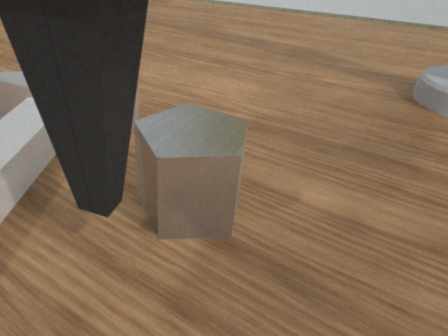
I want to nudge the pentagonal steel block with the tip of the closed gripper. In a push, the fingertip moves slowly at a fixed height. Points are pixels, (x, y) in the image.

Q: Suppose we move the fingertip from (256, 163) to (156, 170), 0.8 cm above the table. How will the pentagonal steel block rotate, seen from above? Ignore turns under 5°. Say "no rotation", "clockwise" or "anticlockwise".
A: anticlockwise

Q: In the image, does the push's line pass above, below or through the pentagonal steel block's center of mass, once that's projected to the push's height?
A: Above it

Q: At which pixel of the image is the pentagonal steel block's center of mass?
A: (191, 169)

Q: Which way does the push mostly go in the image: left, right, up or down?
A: left
